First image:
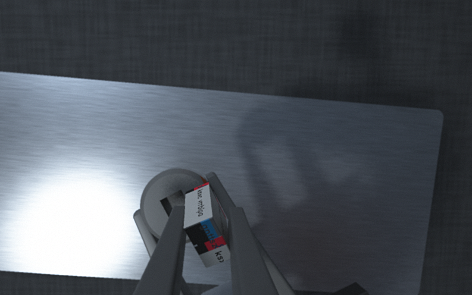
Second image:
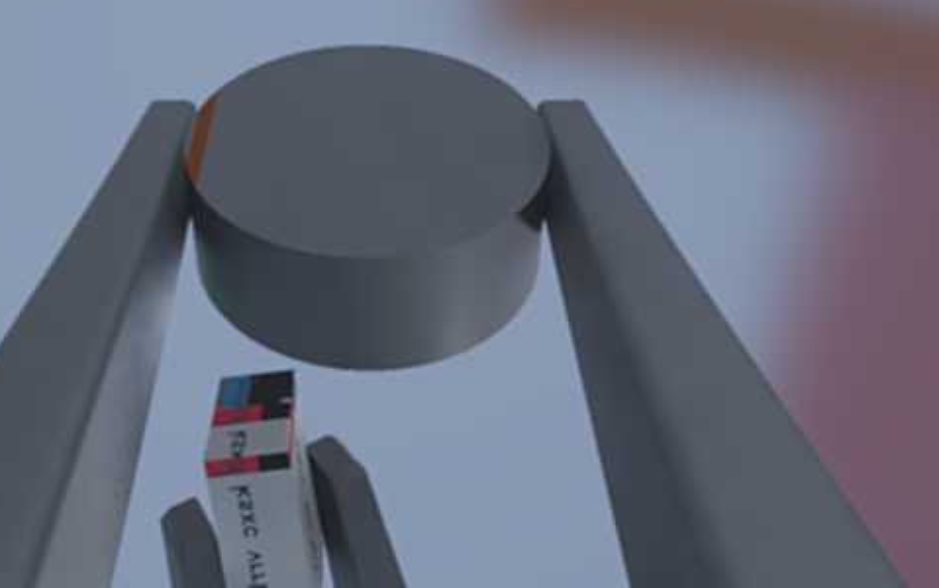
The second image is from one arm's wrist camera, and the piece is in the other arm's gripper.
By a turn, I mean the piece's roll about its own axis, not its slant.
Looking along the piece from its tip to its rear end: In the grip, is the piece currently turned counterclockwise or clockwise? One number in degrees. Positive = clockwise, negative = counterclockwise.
25
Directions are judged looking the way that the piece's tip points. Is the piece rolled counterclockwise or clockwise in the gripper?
counterclockwise
